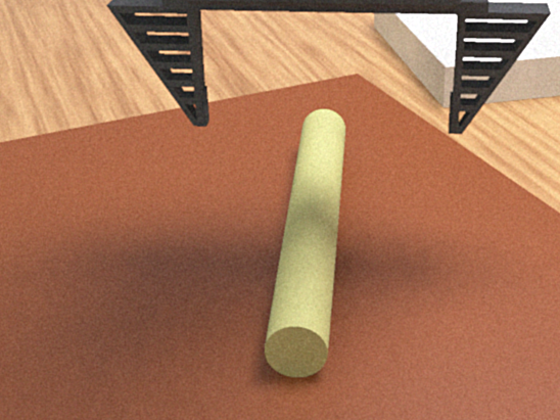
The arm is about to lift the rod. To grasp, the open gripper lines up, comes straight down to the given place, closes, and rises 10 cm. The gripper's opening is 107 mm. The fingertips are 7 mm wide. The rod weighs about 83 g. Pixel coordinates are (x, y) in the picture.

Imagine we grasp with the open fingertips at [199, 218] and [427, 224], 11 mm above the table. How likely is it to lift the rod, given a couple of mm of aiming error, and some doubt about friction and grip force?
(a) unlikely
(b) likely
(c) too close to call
b
